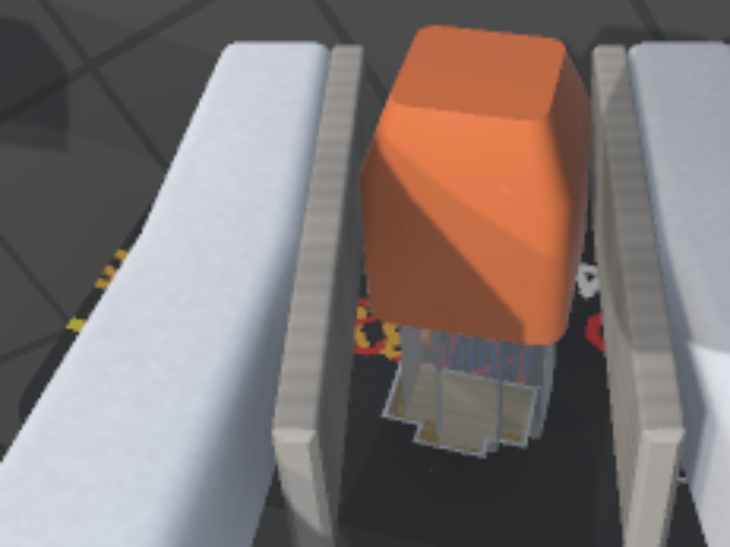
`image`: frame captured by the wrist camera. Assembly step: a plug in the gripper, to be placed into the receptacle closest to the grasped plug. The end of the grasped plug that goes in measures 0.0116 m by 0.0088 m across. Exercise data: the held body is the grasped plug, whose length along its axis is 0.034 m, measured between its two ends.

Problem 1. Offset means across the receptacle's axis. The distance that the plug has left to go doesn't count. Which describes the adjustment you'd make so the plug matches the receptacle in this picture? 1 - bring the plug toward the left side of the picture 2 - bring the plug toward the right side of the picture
1
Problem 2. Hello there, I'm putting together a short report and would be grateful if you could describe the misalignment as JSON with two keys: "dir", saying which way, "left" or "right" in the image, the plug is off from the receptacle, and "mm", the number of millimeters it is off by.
{"dir": "right", "mm": 2}
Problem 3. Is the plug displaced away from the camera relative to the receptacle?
No
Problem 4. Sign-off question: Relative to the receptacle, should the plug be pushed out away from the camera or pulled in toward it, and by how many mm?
Out away from the camera, 3 mm
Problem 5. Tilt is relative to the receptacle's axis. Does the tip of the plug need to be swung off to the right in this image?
No.
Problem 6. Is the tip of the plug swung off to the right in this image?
Yes.
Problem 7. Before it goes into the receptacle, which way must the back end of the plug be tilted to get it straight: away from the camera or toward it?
The back end must be tilted 6.0° away from the camera.
